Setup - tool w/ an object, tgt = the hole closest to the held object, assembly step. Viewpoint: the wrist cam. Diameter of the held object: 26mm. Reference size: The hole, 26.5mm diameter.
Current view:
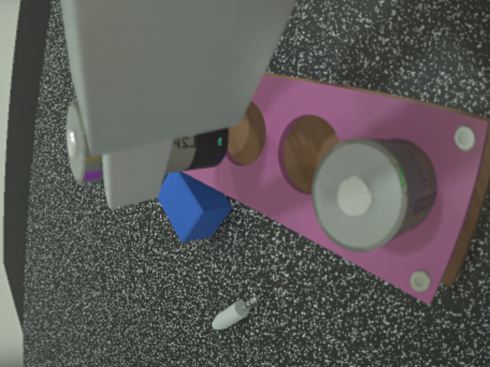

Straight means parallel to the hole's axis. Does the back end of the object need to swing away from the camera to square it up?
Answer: No
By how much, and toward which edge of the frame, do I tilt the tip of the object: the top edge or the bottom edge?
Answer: 4° toward the bottom edge
